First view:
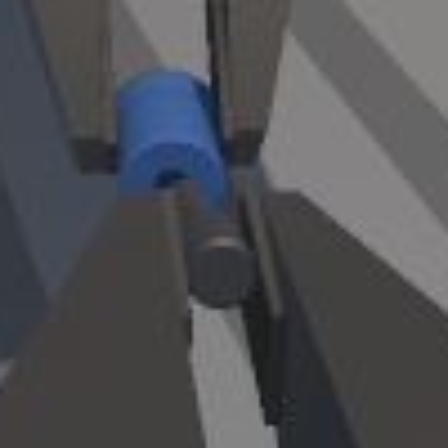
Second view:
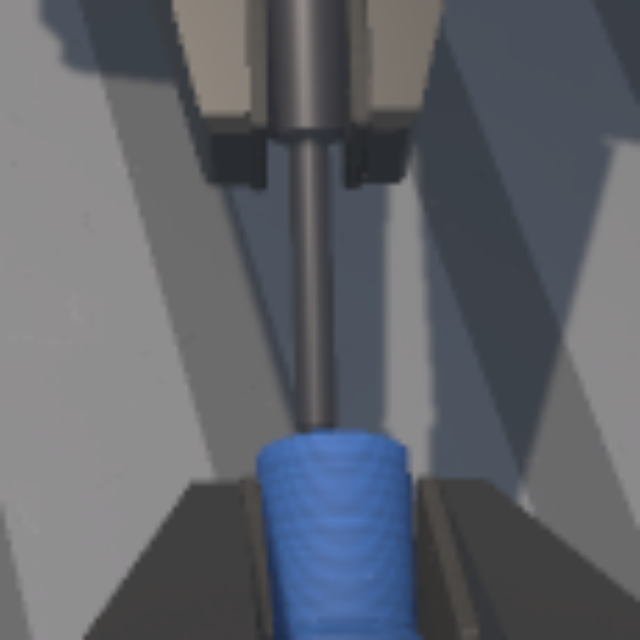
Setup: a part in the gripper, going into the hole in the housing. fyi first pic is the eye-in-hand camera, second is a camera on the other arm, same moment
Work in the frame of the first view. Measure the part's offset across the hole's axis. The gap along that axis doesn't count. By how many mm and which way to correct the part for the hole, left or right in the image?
1.6 mm left

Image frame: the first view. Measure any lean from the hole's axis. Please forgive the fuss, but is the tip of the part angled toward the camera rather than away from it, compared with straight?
No

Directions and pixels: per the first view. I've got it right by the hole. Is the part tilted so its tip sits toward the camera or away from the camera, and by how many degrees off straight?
Tip away from the camera, 16°

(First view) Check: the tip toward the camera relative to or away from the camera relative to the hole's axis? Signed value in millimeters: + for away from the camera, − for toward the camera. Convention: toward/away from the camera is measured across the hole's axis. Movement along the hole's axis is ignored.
0.0
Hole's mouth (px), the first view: (172,186)
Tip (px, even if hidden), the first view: (184,192)
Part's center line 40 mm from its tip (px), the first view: (215,261)
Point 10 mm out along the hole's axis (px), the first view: (176,219)
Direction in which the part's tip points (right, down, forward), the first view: [0.01, -0.19, 0.98]
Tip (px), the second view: (316,431)
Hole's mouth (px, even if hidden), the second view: (332,453)
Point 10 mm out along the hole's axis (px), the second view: (329,362)
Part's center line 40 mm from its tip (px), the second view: (305,42)
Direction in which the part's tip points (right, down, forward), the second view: [0.03, 1.00, 0.01]
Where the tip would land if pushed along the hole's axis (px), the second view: (317,452)
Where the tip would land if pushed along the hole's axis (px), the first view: (182,184)
